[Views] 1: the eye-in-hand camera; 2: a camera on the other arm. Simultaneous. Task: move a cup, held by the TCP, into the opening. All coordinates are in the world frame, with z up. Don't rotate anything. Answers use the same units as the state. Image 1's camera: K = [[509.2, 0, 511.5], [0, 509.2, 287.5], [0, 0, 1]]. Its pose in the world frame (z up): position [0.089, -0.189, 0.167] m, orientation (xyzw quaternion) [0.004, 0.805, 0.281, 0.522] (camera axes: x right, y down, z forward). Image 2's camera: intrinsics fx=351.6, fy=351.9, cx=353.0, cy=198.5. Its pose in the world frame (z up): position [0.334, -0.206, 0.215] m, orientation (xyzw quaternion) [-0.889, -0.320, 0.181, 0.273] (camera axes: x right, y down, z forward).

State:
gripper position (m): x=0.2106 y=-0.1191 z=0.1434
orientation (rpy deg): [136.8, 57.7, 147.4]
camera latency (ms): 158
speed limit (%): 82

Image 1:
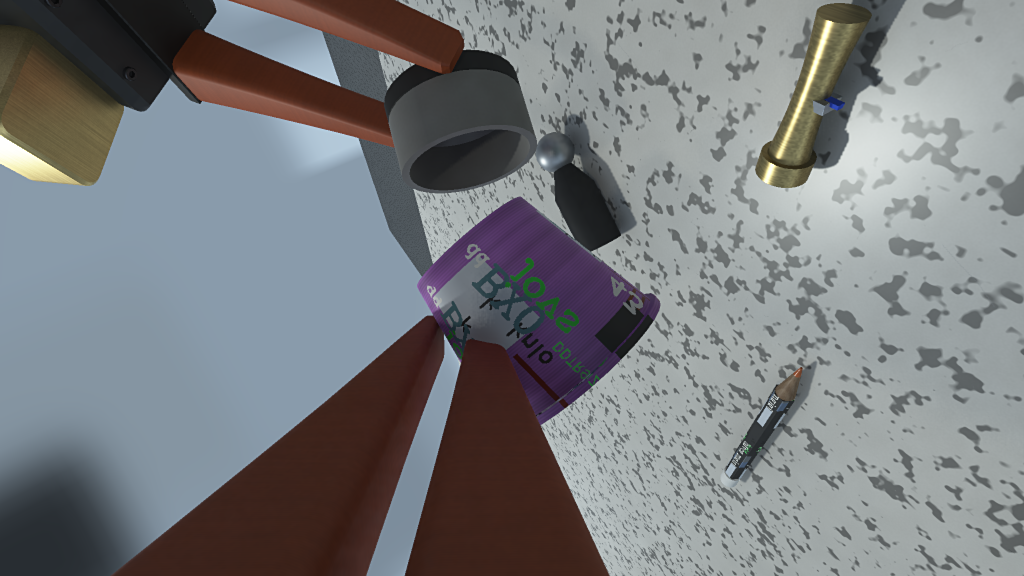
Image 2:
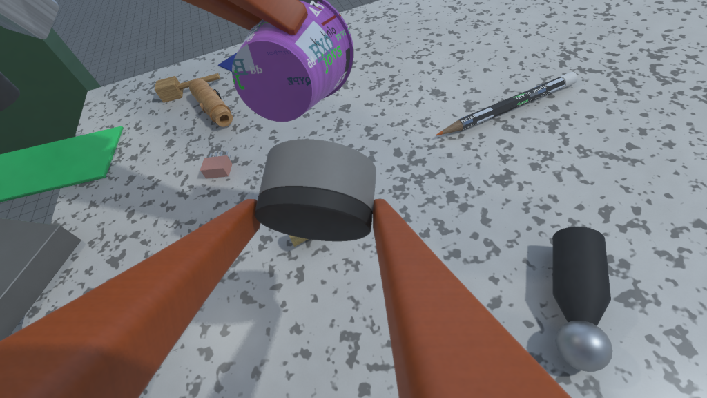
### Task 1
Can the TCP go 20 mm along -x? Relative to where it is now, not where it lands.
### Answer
x=-0.0200 y=0.0000 z=0.0000
